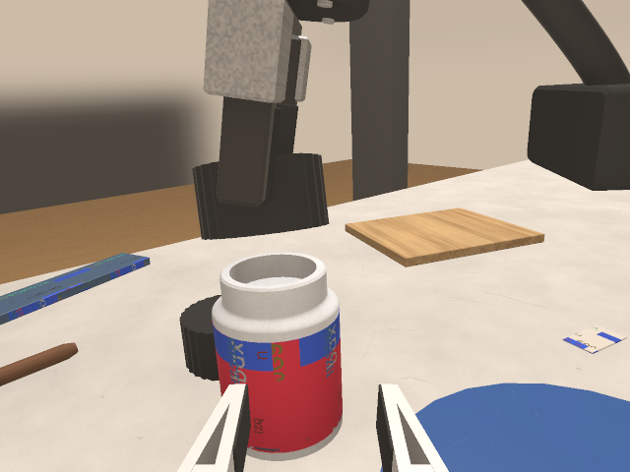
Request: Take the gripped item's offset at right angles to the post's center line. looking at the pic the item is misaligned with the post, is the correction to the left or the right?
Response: to the right

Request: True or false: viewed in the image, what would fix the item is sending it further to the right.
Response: True

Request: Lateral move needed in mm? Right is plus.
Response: 1.6 mm

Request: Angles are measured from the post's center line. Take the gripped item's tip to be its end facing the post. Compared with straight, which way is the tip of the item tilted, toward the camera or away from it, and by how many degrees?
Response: Toward the camera, 13°

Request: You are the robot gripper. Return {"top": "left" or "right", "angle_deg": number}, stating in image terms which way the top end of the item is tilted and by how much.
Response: {"top": "left", "angle_deg": 3}

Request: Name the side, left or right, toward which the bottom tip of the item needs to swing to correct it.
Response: left
